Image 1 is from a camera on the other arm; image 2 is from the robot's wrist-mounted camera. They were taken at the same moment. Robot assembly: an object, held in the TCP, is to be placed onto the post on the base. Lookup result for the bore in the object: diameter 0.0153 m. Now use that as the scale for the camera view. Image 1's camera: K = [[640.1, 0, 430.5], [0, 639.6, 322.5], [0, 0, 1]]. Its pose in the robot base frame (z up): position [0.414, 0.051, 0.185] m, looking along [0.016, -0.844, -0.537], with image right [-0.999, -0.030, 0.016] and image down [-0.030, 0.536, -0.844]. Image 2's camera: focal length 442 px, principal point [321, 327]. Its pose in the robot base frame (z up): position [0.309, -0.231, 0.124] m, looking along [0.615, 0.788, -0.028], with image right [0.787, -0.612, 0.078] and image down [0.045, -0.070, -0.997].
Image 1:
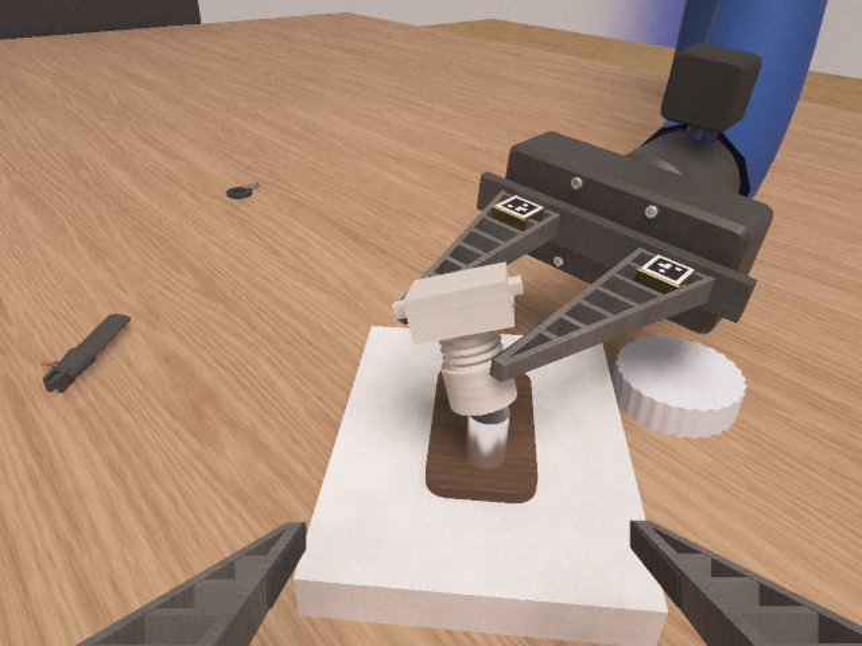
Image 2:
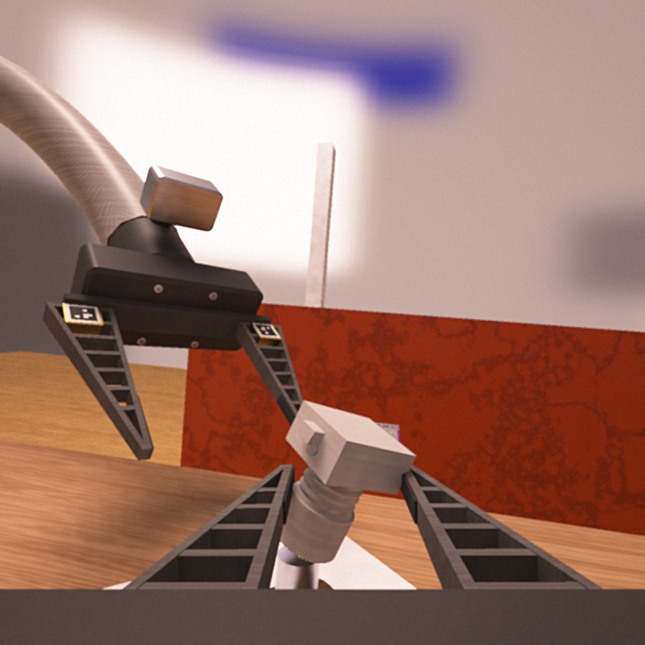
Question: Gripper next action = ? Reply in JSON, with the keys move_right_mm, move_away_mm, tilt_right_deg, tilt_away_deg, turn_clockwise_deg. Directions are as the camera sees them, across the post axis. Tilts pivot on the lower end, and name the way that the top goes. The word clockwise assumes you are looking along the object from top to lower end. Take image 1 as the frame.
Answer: {"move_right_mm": 2.0, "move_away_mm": 0.2, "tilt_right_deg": 16, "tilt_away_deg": -14, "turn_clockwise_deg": 0}
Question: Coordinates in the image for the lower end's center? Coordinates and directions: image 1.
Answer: [483, 400]
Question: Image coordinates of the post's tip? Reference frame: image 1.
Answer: [488, 410]
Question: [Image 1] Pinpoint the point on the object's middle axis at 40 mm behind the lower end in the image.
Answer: [457, 286]
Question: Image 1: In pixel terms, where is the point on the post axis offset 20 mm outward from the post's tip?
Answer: [493, 362]
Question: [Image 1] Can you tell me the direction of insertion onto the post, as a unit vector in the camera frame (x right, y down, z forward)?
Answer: [-0.02, 0.84, 0.54]
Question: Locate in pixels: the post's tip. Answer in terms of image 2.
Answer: [298, 554]
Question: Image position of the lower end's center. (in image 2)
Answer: [304, 539]
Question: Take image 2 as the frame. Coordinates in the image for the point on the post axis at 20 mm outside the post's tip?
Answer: [303, 494]
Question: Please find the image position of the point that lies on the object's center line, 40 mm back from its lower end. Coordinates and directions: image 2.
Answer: [356, 433]
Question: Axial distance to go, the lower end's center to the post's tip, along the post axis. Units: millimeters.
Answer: 4.6 mm
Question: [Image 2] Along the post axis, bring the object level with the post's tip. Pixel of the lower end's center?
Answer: [303, 552]
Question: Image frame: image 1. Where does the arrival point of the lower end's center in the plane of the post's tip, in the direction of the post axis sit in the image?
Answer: [483, 410]
